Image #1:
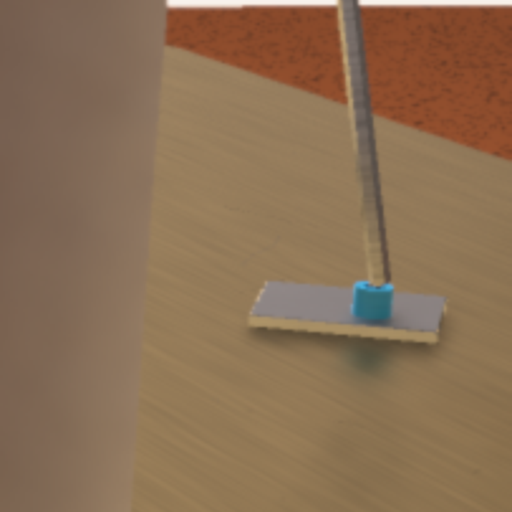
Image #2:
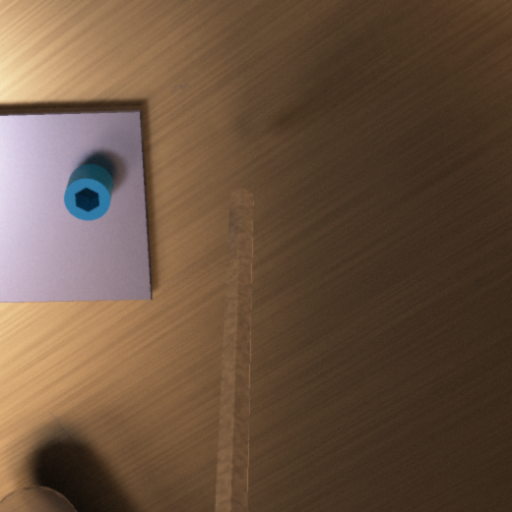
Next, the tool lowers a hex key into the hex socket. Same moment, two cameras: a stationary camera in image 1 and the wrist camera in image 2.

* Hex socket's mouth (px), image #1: [374, 285]
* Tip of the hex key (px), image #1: [380, 284]
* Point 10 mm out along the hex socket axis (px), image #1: [377, 239]
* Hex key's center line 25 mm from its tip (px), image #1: [366, 161]
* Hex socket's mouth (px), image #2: [87, 199]
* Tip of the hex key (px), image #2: [241, 197]
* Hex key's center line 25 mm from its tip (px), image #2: [238, 297]
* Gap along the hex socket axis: 6.5 mm
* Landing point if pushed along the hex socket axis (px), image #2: [241, 181]
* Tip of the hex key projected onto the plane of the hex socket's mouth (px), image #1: [377, 316]
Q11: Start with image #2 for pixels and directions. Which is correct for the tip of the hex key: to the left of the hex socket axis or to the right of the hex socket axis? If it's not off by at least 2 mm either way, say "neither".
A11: Right
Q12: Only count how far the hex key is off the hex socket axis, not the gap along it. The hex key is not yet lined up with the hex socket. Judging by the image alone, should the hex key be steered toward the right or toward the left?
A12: Toward the left
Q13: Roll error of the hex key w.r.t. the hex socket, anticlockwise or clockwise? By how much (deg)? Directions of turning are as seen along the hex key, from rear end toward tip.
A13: 0 deg
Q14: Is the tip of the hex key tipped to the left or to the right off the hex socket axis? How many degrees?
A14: 1 deg right
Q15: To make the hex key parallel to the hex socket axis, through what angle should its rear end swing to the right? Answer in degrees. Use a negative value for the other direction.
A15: 1
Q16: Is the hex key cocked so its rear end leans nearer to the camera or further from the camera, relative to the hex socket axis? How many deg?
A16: 11 deg further
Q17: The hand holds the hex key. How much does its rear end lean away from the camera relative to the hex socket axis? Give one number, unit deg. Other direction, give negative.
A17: 11
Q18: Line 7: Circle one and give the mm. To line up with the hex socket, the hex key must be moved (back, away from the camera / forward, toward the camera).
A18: Back, away from the camera, 6.5 mm
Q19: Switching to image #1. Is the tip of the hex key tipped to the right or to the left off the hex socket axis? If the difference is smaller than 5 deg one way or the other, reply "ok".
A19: Right
